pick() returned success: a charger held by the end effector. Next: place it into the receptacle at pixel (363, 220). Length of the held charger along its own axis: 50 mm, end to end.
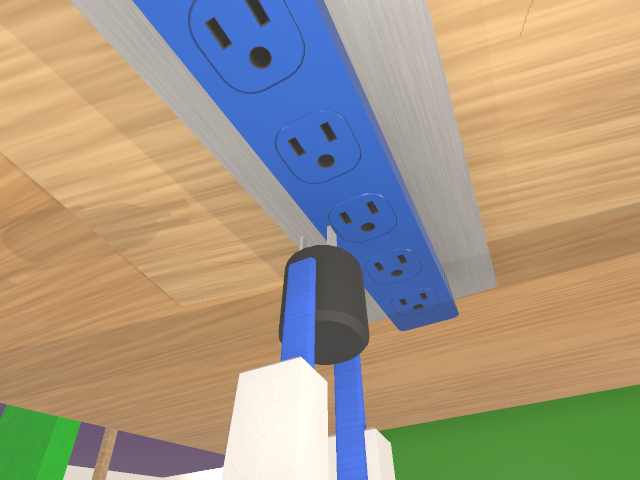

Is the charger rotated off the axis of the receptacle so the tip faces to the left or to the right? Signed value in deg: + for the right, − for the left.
+3

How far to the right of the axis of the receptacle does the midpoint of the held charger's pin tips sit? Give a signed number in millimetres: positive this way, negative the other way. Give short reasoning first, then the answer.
Tip at (323, 243), receptacle at (363, 220)
Gap along the axis ≈ 9.1 mm
Pushed straight in, it lands at (322, 227)
Its miss has a component of 41.6 px to the left
Scale that way ≈ 2.22 px/mm
Offset = 41.6 / 2.22 = 18.7 mm
Answer: -18.7

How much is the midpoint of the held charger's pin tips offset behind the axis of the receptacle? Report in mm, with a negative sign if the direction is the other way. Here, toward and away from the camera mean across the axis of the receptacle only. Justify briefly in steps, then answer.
Tip at (323, 243), receptacle at (363, 220)
Gap along the axis ≈ 9.1 mm
Pushed straight in, it lands at (322, 227)
Its miss has a component of 1.7 px away from the viewer
Scale that way ≈ 1.47 px/mm
Offset = 1.7 / 1.47 = 1.2 mm
Answer: +1.2

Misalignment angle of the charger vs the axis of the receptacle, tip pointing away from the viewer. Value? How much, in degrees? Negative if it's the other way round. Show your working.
Tip at (323, 243)
50 mm back along its center line: (324, 343)
If it were straight, that would be at (334, 353)
The difference has a component of 8.8 px toward the viewer
At about 1.2 px/mm, that's 8.8 / 1.2 = 7.3 mm
Its back end leans asin(7.3 / 50) = 8° that way, so its tip points away from the viewer
Answer: +8
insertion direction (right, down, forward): [-0.07, -0.77, 0.63]
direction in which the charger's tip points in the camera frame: [0.00, -0.68, 0.74]
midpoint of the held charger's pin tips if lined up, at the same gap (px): (366, 235)
